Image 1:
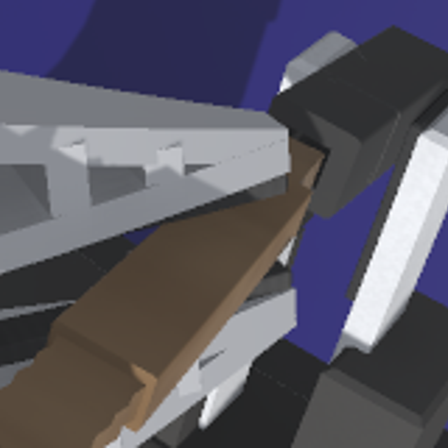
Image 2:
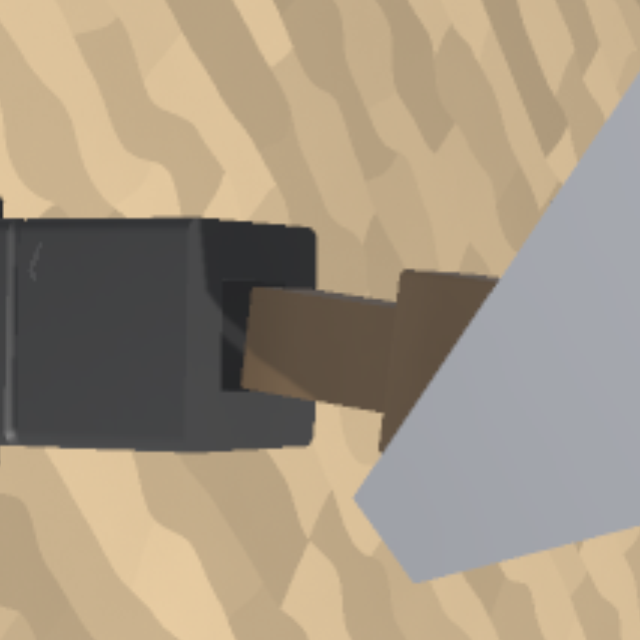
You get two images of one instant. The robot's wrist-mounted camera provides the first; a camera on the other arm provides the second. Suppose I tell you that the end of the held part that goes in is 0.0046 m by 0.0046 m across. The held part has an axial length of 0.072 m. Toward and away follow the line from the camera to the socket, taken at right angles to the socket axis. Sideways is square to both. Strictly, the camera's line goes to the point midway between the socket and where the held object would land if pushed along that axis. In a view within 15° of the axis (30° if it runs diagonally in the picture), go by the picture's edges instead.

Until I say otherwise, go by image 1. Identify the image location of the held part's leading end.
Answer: (297, 160)

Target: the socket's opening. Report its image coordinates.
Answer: (302, 157)

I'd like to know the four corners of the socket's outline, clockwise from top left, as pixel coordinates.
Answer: (288, 125), (331, 149), (315, 189), (273, 165)

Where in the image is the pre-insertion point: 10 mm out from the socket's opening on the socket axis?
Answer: (252, 191)

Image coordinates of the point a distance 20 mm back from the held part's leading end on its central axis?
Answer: (211, 255)

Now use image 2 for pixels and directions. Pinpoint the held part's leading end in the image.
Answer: (275, 337)

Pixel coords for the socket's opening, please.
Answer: (253, 335)

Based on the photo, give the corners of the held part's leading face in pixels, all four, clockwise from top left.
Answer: (250, 285), (310, 288), (298, 386), (238, 387)

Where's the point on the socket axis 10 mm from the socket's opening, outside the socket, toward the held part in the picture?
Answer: (447, 338)

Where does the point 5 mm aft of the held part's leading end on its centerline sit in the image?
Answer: (367, 352)

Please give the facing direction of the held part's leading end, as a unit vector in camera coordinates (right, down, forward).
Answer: [-0.89, -0.13, 0.44]

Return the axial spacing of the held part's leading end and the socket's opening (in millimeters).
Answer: 1.1

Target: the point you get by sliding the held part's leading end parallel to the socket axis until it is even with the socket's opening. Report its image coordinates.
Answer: (254, 337)

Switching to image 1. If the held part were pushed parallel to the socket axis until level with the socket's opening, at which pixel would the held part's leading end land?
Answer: (302, 157)

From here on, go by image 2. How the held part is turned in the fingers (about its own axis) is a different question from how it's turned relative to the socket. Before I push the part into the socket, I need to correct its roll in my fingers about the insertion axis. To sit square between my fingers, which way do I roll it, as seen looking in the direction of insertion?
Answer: Counterclockwise

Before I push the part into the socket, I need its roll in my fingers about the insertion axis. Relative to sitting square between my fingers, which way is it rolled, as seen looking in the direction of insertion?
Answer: Clockwise

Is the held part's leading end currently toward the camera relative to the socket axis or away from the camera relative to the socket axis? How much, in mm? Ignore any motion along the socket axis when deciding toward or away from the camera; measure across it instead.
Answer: 0.1 mm away

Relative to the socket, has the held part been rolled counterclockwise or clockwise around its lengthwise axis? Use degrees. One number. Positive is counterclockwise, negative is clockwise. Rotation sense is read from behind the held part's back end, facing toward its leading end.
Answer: 0.0

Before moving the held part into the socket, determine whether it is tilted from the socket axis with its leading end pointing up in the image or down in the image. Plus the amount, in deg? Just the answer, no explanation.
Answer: 7.0 degrees up

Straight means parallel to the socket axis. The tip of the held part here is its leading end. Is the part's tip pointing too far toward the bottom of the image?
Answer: No
